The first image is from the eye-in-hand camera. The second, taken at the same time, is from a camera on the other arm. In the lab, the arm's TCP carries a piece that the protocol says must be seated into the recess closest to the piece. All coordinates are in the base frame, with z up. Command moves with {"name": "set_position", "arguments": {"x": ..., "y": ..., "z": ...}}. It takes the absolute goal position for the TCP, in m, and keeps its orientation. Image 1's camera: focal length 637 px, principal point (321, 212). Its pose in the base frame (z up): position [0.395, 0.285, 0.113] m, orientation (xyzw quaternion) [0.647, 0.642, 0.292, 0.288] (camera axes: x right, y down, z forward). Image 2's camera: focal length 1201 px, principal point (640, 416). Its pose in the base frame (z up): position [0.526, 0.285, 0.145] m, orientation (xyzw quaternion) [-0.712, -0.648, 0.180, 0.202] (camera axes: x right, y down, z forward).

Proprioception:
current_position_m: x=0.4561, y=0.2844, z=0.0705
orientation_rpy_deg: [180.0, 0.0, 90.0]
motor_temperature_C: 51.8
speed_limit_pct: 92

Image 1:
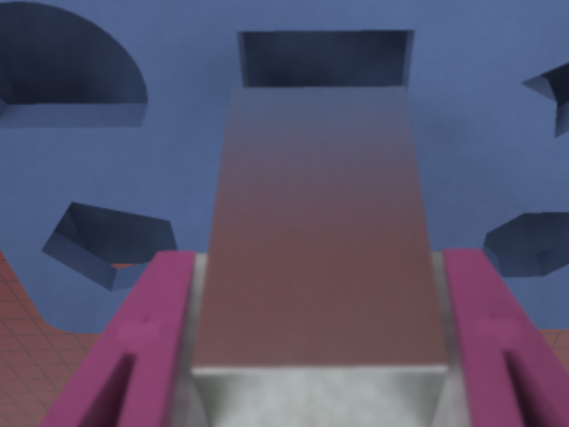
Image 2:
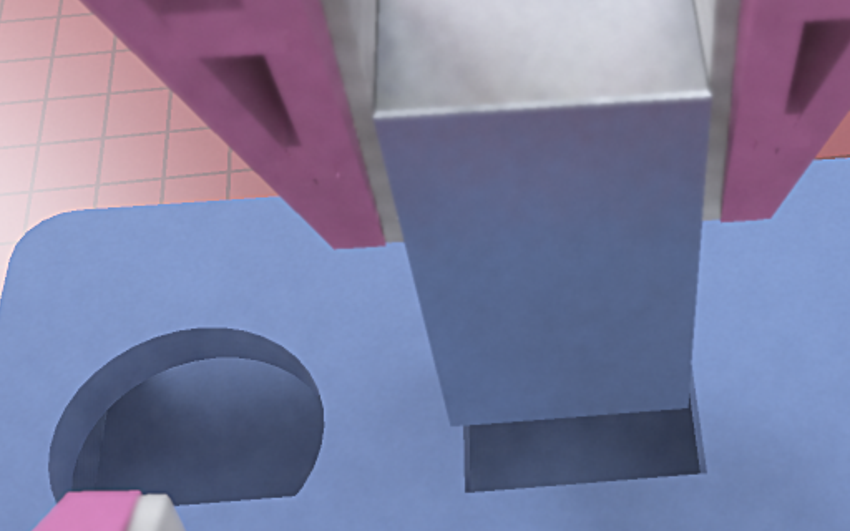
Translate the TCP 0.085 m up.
{"name": "set_position", "arguments": {"x": 0.4561, "y": 0.2844, "z": 0.1555}}
